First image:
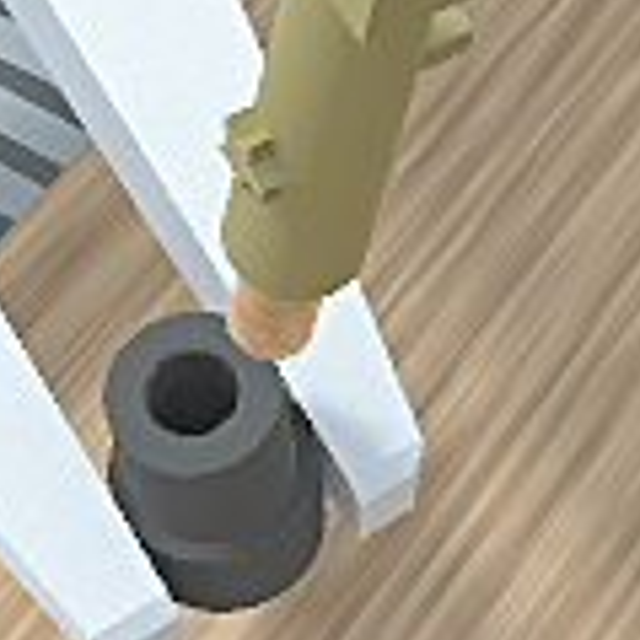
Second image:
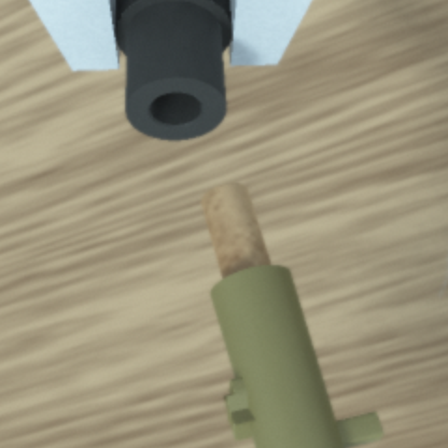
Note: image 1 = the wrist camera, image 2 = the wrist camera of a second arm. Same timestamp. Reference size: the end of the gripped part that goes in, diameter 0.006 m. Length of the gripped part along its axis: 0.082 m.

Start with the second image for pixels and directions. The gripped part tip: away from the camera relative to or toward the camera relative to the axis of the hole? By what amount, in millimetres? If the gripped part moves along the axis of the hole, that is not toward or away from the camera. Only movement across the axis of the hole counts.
away, 3.6 mm

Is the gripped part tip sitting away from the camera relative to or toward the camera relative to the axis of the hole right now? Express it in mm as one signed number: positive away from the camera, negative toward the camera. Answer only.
3.6

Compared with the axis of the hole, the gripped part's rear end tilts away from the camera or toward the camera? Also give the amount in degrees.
away, 5 degrees

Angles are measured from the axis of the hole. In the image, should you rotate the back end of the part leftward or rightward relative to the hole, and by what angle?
Leftward, 12°

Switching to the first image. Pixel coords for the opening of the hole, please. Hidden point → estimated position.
(192, 391)

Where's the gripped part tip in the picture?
(270, 323)

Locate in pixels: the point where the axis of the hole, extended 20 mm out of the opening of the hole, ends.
(157, 264)

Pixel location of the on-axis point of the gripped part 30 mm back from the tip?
(336, 85)

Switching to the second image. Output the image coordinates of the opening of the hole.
(176, 110)

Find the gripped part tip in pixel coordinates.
(224, 195)

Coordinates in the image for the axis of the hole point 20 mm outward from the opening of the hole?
(180, 248)

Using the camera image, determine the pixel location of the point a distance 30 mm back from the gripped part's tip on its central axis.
(296, 438)

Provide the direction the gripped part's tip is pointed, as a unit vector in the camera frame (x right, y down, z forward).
[-0.23, -0.82, 0.53]

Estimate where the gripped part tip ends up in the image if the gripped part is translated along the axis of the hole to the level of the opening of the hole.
(219, 125)

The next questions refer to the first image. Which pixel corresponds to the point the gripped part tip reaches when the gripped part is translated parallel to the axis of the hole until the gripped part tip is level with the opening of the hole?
(283, 388)

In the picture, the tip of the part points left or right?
left

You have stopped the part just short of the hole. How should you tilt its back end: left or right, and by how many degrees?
Left, 13°
